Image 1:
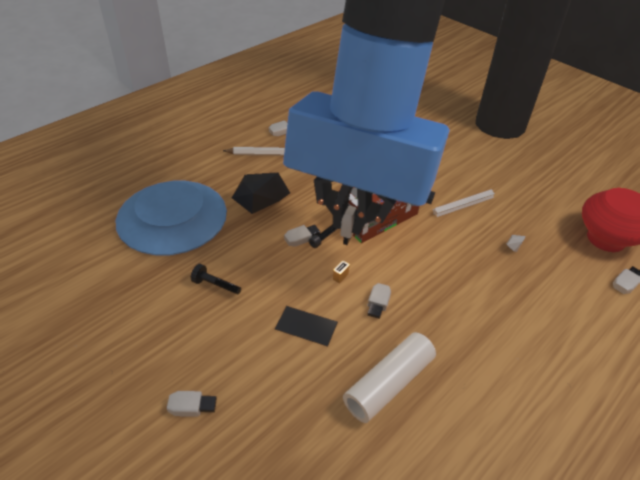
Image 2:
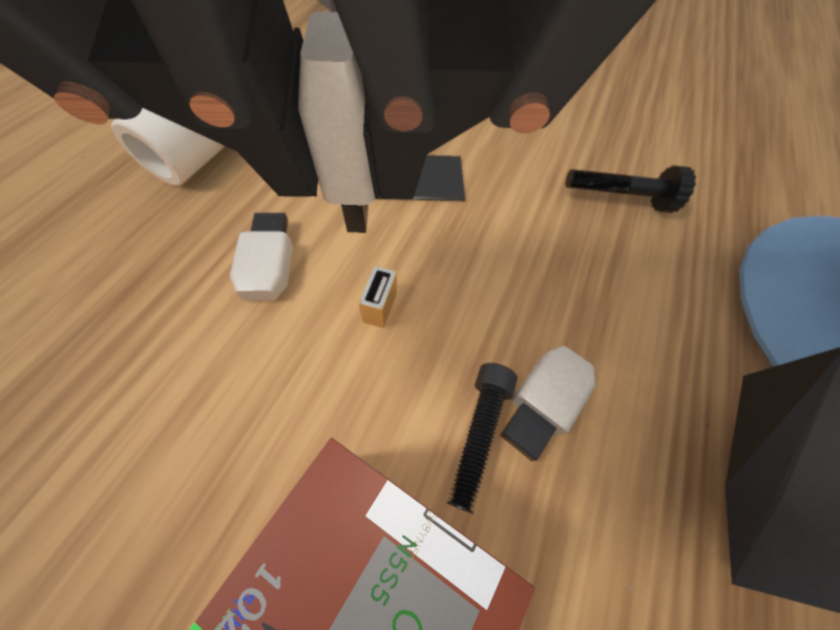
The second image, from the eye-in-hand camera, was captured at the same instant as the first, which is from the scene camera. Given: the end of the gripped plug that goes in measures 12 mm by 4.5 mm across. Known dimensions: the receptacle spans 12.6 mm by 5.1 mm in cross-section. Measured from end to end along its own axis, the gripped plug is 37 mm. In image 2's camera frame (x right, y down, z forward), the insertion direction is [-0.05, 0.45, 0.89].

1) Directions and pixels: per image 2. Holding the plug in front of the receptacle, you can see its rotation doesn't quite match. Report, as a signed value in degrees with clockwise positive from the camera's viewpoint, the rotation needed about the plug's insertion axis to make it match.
+16.1 degrees
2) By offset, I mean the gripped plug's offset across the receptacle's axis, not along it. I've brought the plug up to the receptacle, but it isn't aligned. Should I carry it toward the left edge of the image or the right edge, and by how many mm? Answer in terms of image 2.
The right edge, 2.8 mm
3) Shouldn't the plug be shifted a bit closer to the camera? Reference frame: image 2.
No
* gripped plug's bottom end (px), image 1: (347, 240)
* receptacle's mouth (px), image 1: (341, 267)
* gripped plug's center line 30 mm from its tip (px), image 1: (349, 216)
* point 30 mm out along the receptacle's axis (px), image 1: (343, 245)
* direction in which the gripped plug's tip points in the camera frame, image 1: [-0.05, 0.72, 0.69]
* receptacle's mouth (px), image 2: (378, 286)
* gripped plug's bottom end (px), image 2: (358, 213)
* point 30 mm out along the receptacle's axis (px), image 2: (371, 225)
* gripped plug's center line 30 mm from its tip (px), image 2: (337, 83)
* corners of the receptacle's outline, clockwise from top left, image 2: (376, 269), (391, 273), (379, 304), (364, 300)
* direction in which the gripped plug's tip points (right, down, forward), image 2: [-0.05, 0.42, 0.91]
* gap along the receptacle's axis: 35.8 mm
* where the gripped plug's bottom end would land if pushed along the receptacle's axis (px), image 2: (369, 290)
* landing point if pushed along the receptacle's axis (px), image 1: (344, 266)
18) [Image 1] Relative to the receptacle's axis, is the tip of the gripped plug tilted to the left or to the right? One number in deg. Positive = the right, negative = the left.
-0.7
